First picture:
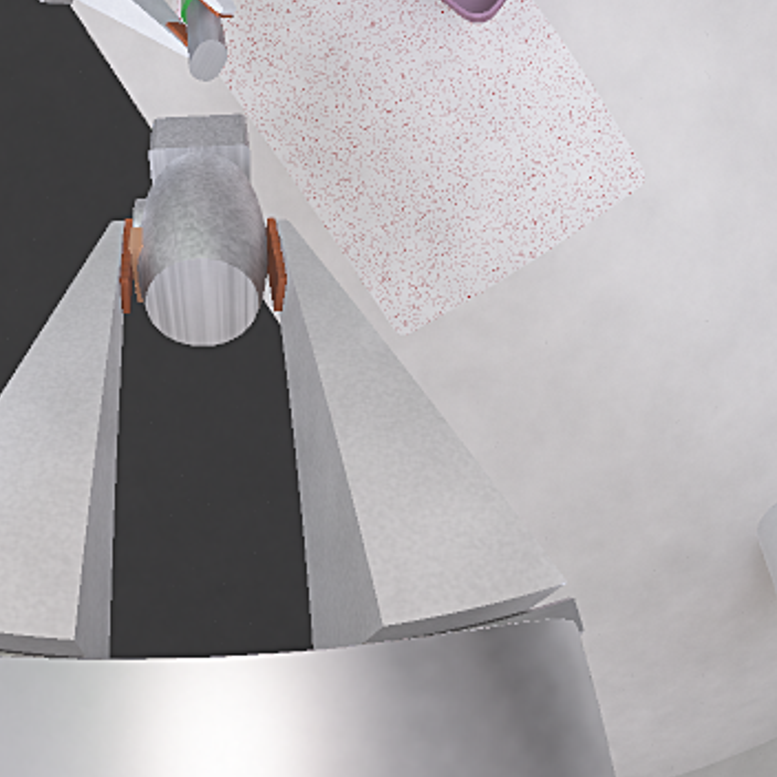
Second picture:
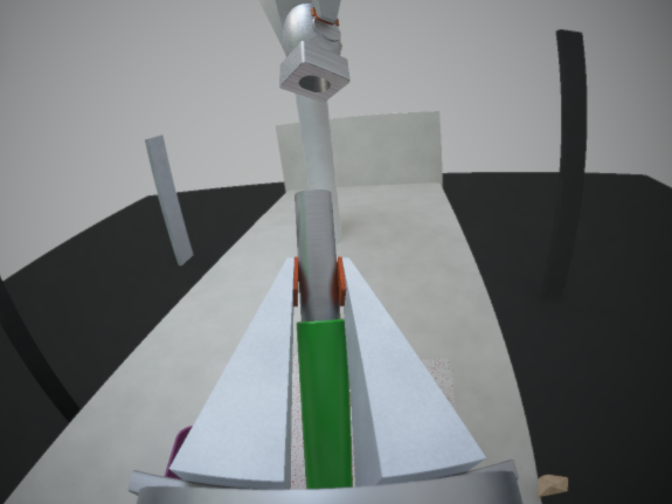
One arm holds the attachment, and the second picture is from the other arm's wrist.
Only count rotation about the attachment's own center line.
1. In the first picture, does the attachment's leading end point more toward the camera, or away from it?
Away

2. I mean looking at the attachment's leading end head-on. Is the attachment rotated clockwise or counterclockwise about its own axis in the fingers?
Clockwise
